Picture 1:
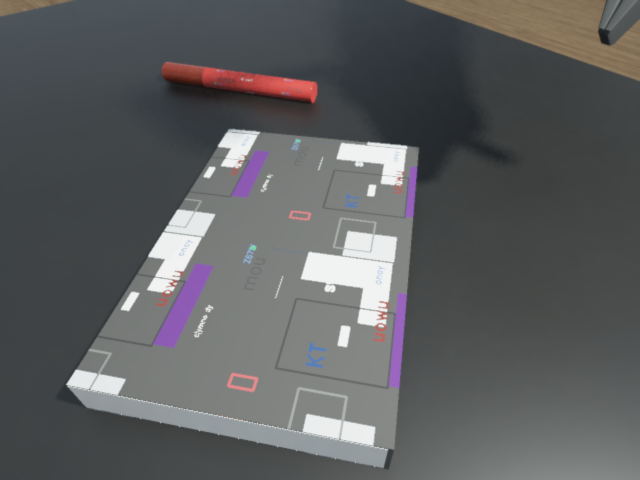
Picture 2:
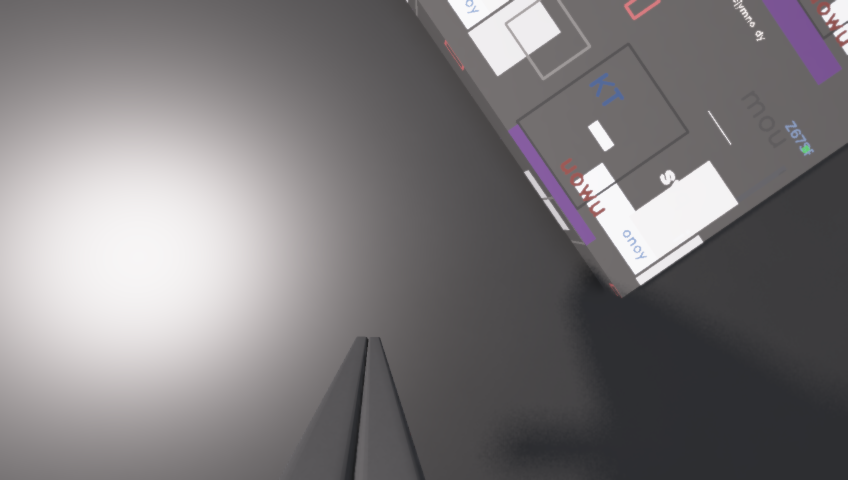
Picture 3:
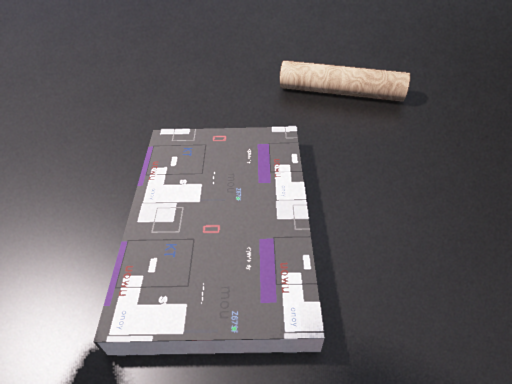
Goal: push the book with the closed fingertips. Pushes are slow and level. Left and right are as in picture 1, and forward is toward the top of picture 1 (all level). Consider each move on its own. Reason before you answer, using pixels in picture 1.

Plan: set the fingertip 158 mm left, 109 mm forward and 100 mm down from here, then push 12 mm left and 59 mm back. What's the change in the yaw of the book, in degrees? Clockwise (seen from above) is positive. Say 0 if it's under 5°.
Center of mass: [286, 251]
Path: [269, 121] to [244, 168]
Looking along the push, its line passes 46 mm right of the center of mass.
Pushing on the right turns it counterclockwise.
Answer: -8

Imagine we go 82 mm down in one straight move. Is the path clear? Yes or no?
Path of the gripper's tip: [604, 39] to [538, 192]
Height above the table: 110 mm to 28 mm
Nothing is in the way.
Answer: Yes

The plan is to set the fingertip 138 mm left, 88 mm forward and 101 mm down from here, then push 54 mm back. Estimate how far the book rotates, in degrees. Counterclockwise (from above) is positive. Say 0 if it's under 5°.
Center of mass: [286, 251]
Path: [295, 136] to [292, 183]
Looking along the push, its line passes 1 mm left of the center of mass.
That leaves almost no lever to turn it.
Answer: 0

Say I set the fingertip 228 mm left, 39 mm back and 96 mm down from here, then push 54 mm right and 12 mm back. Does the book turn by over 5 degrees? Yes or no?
Center of mass: [286, 251]
Path: [110, 267] to [210, 283]
Looking along the push, its line passes 32 mm right of the center of mass.
Pushing on the right turns it counterclockwise.
Answer: Yes
